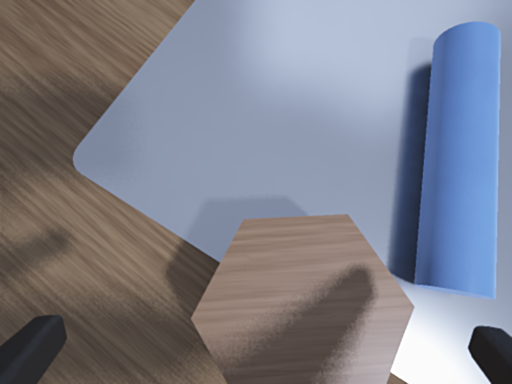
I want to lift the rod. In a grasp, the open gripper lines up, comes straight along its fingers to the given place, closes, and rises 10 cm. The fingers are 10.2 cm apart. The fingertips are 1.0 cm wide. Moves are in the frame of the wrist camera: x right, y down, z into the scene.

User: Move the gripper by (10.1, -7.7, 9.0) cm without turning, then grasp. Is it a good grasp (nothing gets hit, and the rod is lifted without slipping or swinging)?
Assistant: Yes.
